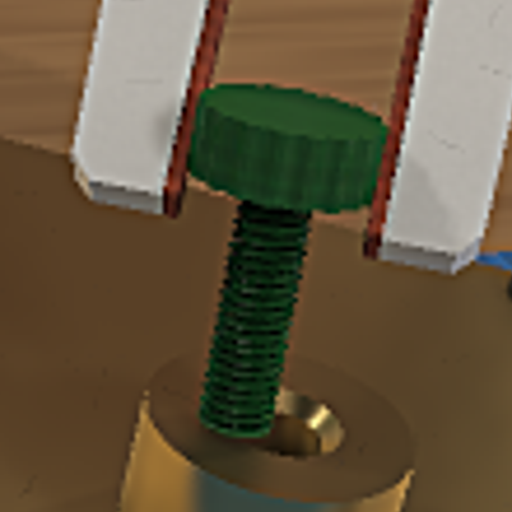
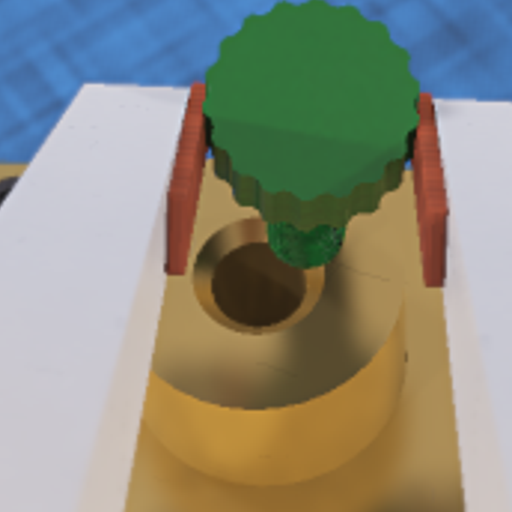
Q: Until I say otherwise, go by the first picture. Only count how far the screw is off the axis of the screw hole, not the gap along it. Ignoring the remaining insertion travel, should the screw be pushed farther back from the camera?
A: Yes.

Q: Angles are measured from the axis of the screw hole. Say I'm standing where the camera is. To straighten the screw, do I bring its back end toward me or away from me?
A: Toward

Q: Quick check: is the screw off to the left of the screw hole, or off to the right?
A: It's off to the left.

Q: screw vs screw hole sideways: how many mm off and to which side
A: 3 mm, left

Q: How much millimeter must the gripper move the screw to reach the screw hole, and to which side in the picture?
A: 3 mm to the right

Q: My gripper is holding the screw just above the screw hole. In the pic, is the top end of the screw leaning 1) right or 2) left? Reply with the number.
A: 2
